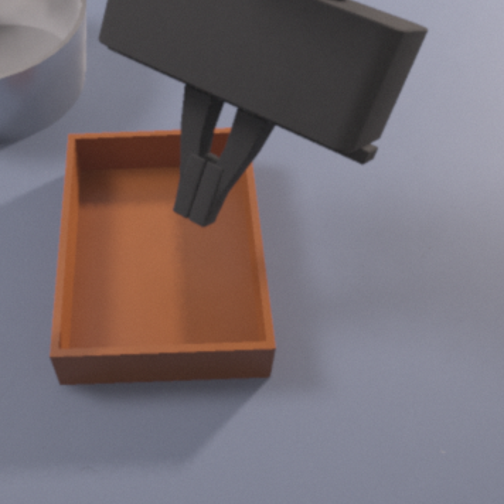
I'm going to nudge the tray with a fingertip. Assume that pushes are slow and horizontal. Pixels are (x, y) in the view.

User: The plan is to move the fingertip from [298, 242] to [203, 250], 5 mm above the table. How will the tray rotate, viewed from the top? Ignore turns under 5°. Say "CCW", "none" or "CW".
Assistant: none
